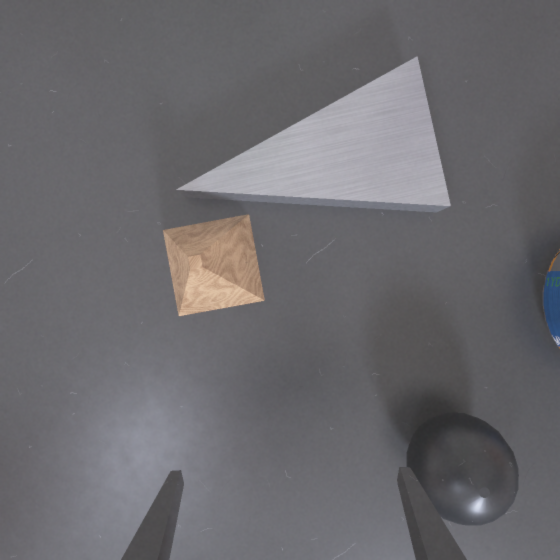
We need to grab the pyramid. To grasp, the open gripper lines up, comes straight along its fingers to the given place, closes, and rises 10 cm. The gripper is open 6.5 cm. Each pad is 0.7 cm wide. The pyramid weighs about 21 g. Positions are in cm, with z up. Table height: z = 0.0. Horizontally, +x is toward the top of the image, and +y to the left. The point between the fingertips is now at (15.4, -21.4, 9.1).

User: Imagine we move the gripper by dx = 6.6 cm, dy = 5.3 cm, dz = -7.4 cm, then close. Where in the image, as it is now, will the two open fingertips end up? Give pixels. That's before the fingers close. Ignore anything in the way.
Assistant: (111, 264) and (246, 261)

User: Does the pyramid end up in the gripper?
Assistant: Yes

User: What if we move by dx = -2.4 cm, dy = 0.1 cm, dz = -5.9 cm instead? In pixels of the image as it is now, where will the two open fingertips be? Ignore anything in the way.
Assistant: (213, 466) and (360, 464)

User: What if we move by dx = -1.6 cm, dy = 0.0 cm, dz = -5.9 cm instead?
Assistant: (215, 449) and (362, 446)

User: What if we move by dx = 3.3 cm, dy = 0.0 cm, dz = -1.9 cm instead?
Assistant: (196, 355) and (383, 352)

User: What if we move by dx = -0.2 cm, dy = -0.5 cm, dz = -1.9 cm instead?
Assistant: (211, 457) and (398, 454)

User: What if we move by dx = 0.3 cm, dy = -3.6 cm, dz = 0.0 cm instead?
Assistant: (300, 467) and (517, 464)

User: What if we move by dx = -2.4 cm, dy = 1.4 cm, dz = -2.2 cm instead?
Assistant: (159, 514) and (342, 512)

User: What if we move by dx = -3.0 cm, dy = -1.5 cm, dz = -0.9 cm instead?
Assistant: (235, 556) and (437, 554)

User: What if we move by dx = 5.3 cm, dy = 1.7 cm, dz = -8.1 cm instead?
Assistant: (188, 292) and (319, 290)
